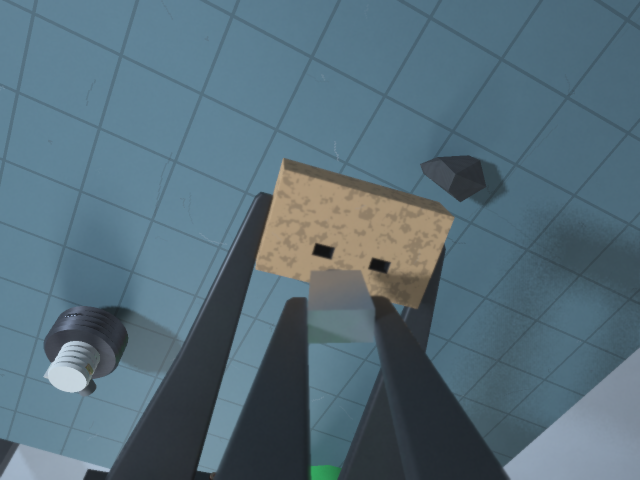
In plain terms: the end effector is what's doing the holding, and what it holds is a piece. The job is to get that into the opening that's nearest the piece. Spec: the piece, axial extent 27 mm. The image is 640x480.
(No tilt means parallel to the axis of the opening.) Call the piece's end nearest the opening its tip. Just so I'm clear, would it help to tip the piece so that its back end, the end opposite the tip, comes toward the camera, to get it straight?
Yes
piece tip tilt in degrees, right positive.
3
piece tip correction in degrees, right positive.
-3
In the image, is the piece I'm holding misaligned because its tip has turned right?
Yes
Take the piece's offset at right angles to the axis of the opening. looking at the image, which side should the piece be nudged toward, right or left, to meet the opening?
left
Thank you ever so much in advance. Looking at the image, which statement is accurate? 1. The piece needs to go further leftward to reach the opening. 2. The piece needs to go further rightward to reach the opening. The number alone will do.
1
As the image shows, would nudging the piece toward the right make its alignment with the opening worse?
Yes
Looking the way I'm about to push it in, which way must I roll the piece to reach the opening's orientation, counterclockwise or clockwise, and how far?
Clockwise, 17°.
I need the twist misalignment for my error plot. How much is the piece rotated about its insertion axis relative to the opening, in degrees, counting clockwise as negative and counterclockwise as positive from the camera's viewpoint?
17°
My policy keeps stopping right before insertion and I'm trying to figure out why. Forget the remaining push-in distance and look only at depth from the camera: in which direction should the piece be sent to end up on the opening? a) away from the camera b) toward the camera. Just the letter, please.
b
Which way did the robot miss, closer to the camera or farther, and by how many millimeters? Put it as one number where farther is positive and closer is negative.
+2.6 mm
